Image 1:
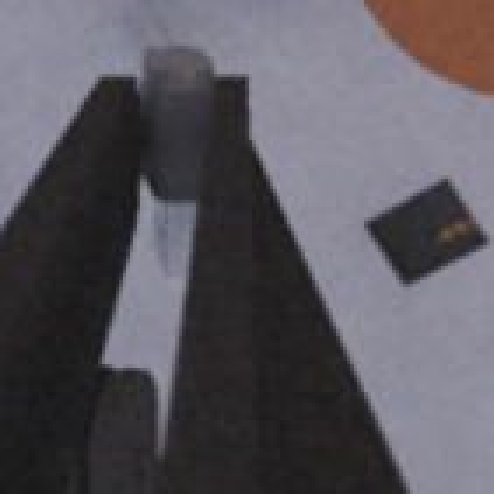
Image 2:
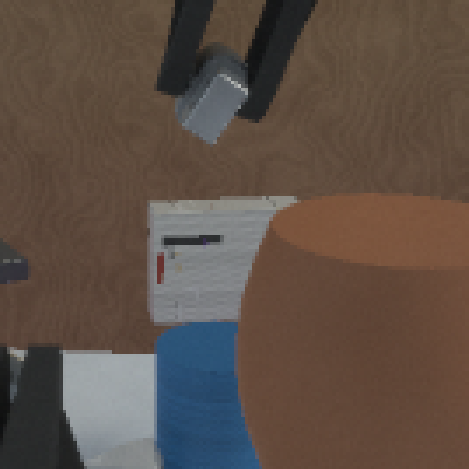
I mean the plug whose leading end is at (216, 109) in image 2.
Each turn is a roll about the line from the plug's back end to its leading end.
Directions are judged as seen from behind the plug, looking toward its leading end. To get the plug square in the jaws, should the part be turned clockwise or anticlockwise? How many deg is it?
Clockwise, 15°

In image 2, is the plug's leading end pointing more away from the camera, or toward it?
Toward

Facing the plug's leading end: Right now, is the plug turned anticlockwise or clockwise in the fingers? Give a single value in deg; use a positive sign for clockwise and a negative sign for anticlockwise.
15
